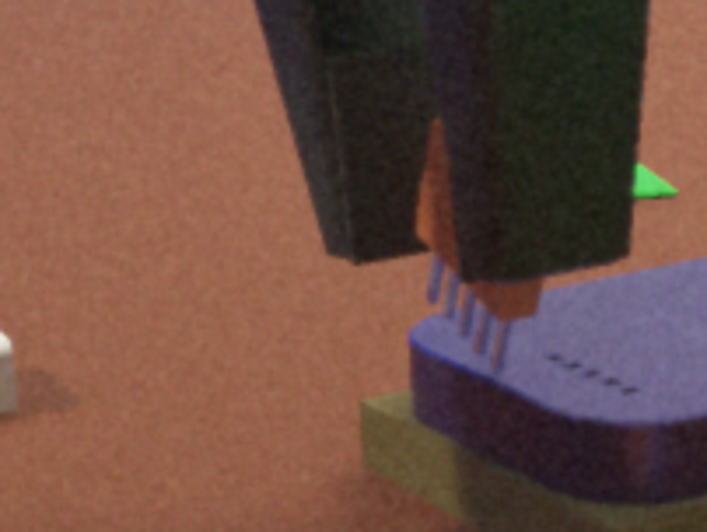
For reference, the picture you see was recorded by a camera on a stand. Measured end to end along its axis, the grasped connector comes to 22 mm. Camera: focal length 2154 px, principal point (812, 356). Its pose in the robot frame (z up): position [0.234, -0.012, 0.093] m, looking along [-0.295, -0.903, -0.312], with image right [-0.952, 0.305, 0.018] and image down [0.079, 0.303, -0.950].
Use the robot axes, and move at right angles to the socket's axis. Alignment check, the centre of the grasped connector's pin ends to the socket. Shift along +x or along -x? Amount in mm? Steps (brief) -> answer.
Move right ≈ 13.7 mm, along [-0.98, 0.18, 0.00]
Move to the far side ≈ -6.5 mm, along [-0.18, -0.98, 0.00]
x: 13.7 × -0.98 + -6.5 × -0.18 = -12.3 mm
Answer: 12.3 mm -x
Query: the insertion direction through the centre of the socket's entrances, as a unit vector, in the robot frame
[0.00, 0.00, -1.00]
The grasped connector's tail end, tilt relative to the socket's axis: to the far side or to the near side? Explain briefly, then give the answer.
If it were straight, the grasped connector would be seen about 72° from end-on
It's seen about 57° from end-on
Its tail end leans 72 - 57 = 15° to the near side, so its leading end points to the far side
Answer: Near side
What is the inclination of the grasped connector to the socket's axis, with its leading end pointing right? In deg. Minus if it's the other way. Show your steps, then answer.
Leading end at (463, 334)
10 mm back along its center line: (477, 258)
If it were straight, that would be at (460, 247)
The difference has a component of 17.3 px right
At about 9.35 px/mm, that's 17.3 / 9.35 = 1.9 mm
Its tail end leans asin(1.9 / 10) = 11° that way, so its leading end points left
Answer: -11
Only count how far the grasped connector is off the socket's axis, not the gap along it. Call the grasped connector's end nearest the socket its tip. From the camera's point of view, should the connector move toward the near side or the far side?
Toward the near side.
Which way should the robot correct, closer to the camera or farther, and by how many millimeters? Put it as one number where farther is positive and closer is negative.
-6.5 mm
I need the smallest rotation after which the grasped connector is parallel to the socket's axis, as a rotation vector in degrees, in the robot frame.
[18, 8, 0]
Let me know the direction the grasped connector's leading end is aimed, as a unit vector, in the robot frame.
[0.13, -0.30, -0.94]
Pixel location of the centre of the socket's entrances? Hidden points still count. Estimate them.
(590, 373)
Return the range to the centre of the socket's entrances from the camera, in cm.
23.5 cm
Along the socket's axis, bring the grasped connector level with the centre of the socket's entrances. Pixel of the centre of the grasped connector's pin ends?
(464, 357)
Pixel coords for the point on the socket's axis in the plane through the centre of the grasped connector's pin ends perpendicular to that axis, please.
(590, 350)
